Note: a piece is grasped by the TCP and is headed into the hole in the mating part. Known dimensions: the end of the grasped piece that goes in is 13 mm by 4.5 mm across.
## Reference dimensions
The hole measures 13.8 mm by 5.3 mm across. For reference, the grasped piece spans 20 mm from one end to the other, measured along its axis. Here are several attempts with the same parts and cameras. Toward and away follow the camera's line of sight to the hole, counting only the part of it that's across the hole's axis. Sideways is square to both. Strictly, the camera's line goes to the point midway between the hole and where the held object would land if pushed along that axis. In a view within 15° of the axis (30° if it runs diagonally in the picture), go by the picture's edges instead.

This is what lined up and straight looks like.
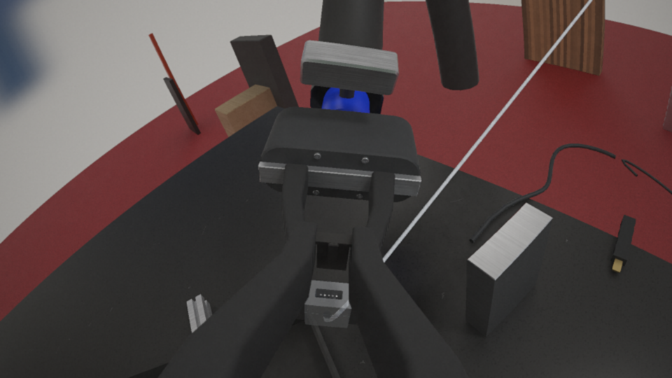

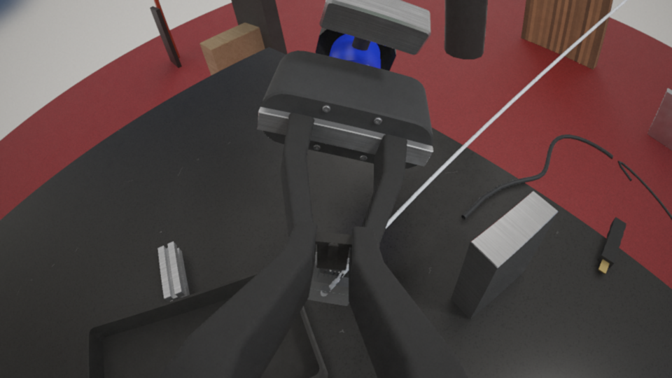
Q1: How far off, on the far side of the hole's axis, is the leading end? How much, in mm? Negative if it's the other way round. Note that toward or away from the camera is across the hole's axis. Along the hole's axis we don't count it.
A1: 0
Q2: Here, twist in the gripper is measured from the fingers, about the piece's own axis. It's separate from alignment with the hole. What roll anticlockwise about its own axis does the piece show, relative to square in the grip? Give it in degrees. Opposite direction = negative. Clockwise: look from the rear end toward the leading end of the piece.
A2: 0
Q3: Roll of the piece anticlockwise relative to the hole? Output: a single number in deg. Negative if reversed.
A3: +1
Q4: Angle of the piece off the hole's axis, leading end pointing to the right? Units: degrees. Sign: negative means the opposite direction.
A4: +11
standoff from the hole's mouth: 2 mm

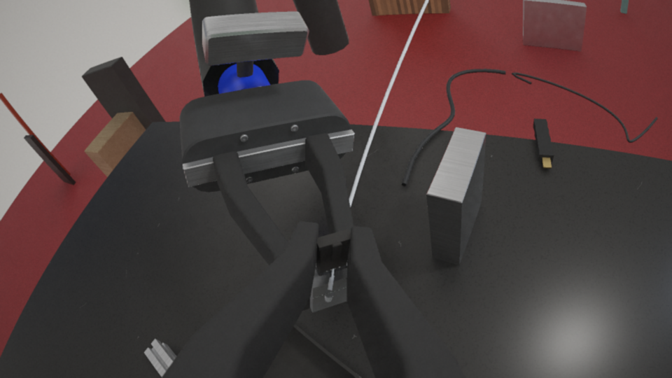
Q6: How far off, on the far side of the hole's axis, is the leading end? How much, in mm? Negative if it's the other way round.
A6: 0
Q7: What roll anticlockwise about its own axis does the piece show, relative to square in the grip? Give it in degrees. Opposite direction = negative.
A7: +26
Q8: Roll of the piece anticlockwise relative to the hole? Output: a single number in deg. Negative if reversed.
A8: 0
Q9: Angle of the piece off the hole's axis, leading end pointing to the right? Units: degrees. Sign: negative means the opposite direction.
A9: 0
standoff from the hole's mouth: 2 mm

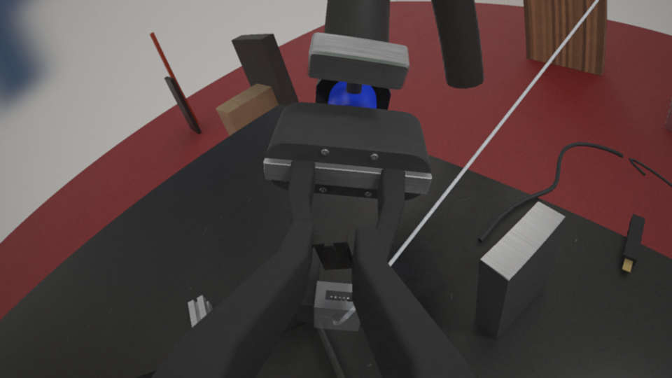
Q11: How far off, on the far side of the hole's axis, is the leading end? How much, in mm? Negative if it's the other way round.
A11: +5
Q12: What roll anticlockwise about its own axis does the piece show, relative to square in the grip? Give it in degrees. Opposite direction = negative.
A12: 0
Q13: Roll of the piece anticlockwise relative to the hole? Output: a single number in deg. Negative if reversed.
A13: 0
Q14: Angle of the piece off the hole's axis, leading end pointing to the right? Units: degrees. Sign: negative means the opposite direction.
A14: +16
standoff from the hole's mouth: 18 mm

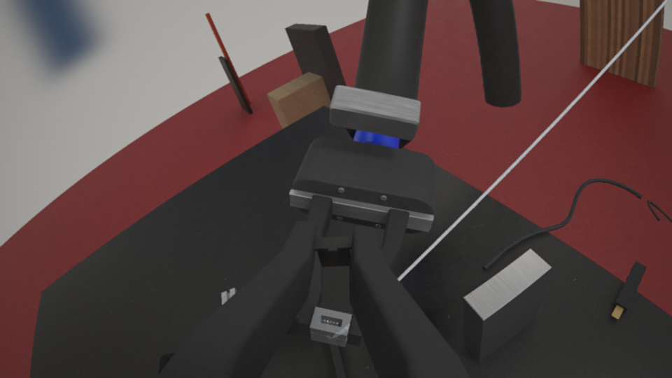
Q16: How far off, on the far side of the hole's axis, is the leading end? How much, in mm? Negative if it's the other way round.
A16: +1
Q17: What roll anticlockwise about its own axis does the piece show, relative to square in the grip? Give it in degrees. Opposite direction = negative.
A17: +5
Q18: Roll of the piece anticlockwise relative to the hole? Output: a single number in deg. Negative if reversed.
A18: +13
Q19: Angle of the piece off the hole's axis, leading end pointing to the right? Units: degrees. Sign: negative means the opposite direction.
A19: +5
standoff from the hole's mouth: 69 mm

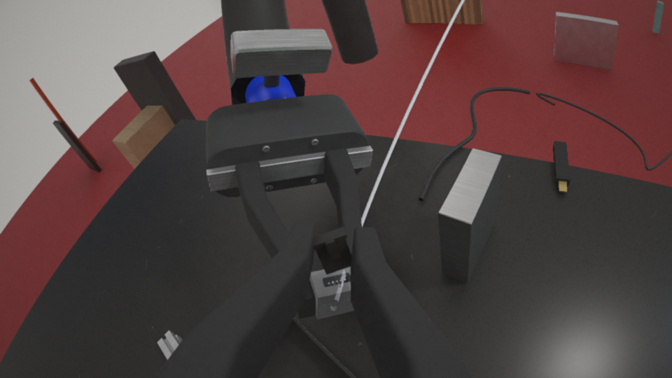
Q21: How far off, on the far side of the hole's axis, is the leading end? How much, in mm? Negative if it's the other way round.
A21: -3
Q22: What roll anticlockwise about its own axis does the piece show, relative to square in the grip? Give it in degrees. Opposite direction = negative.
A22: +17
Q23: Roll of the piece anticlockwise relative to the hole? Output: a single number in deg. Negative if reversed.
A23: -3
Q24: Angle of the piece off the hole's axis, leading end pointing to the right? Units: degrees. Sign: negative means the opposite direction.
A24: +18
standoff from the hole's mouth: 15 mm
